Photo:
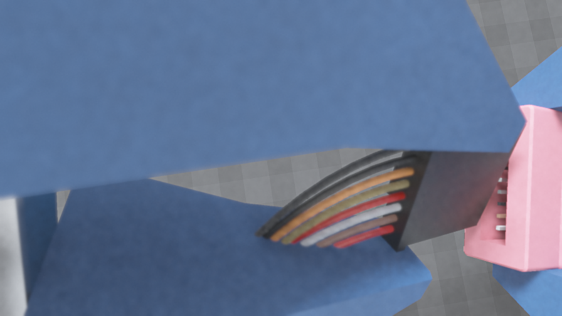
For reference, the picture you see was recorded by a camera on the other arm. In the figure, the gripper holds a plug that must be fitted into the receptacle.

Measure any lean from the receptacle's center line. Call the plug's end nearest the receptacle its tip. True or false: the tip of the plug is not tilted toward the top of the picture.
False

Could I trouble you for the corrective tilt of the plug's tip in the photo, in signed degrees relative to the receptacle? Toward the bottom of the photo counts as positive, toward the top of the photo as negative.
+11°

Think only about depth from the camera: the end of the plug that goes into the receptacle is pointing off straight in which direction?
Away from the camera

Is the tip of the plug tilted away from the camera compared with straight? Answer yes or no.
yes

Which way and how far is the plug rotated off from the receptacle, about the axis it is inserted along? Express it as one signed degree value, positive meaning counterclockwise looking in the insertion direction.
-30°

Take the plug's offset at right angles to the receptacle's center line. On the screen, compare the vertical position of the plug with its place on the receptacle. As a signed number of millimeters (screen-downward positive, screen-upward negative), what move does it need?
+3 mm

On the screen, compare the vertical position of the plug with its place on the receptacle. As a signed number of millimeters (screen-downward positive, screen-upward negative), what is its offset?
-3 mm

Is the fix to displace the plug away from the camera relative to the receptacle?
Yes
